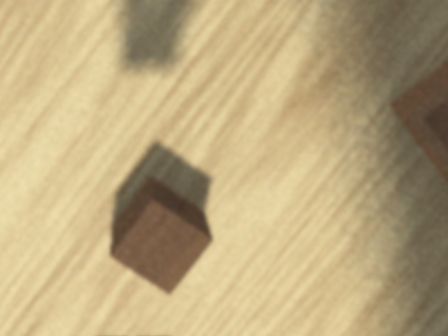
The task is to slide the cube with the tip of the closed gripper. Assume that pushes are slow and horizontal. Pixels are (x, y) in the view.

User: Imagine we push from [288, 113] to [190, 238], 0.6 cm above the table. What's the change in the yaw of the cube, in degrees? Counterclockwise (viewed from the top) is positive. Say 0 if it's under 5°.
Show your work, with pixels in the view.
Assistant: In the view, it goes mostly down.
The center of mass is at [159, 233]. Projected to the push's height, it's at [158, 226].
The push's line passes right of the center of mass.
Pushing down, right of the center of mass, turns it clockwise.
Answer: -43
